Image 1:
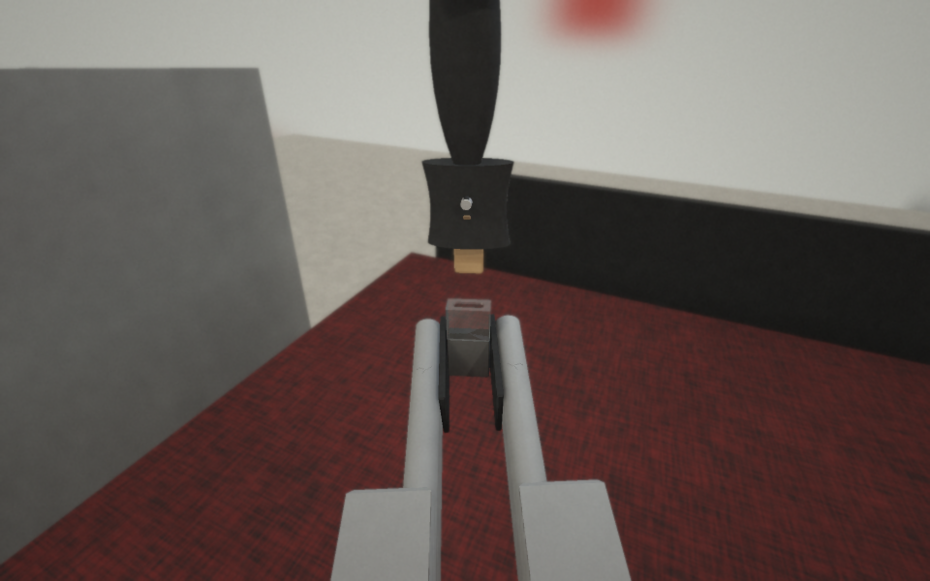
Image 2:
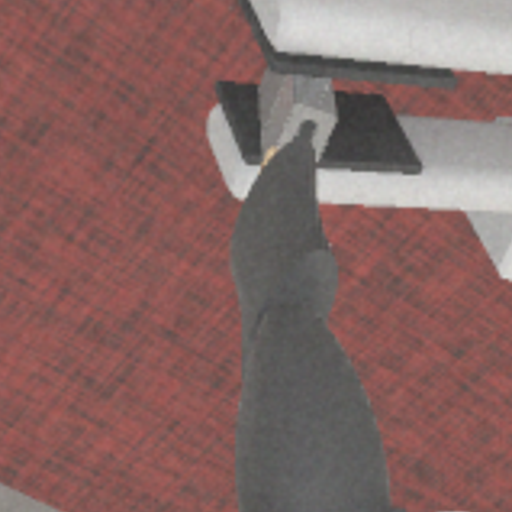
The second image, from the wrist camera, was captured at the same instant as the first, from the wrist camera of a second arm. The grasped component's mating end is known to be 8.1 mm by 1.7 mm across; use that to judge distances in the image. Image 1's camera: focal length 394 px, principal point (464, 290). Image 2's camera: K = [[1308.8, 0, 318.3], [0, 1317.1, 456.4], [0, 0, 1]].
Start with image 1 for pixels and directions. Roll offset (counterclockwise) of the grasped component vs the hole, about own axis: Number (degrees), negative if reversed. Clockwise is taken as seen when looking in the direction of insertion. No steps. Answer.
0
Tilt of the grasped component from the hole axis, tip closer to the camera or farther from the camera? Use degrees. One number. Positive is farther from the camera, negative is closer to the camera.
3
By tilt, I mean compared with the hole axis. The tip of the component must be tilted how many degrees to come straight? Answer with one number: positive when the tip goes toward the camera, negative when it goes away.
+3°
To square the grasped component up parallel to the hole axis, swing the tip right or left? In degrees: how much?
0°
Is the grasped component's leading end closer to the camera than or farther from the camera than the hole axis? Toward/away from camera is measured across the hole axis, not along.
farther
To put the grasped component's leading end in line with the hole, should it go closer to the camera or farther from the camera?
closer
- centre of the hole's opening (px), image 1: (468, 304)
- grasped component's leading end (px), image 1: (468, 271)
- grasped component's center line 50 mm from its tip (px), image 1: (466, 67)
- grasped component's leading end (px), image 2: (265, 171)
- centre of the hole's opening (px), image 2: (299, 148)
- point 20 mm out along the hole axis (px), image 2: (308, 237)
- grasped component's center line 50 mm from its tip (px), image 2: (307, 453)
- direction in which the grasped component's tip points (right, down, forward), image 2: [-0.11, -0.72, 0.69]
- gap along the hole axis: 7.8 mm
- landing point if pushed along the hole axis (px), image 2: (263, 138)
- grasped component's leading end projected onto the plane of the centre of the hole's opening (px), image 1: (469, 295)
